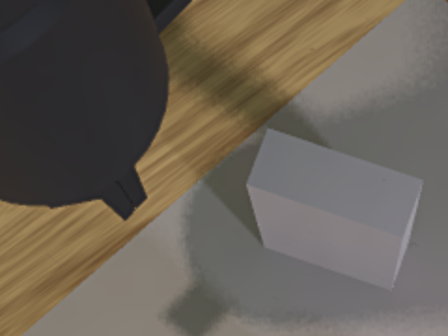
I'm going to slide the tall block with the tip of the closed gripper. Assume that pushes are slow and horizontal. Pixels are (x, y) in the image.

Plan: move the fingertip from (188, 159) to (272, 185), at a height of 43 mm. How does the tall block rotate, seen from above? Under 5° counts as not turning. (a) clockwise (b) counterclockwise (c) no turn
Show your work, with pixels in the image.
In the image, it goes mostly right.
The center of mass is at (335, 217). Projected to the push's height, it's at (335, 204).
The push's line passes through the center of mass.
Pushing right, through the center of mass, slides it with almost no turn.
Answer: c
